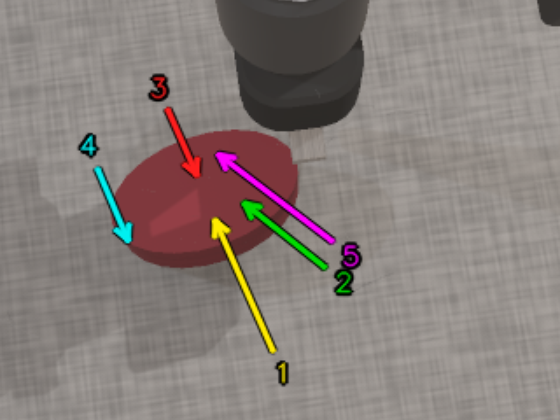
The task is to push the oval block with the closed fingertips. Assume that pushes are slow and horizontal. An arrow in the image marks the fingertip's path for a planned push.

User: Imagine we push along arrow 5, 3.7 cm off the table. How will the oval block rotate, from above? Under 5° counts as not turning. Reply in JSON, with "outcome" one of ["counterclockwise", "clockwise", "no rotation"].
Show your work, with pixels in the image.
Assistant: The push goes from (332, 241) to (218, 154).
In the image, it goes mostly left.
The center of mass is at (207, 200). Projected to the push's height, it's at (205, 193).
The push's line passes above the center of mass.
Pushing left, above the center of mass, turns it counterclockwise.
Answer: {"outcome": "counterclockwise"}
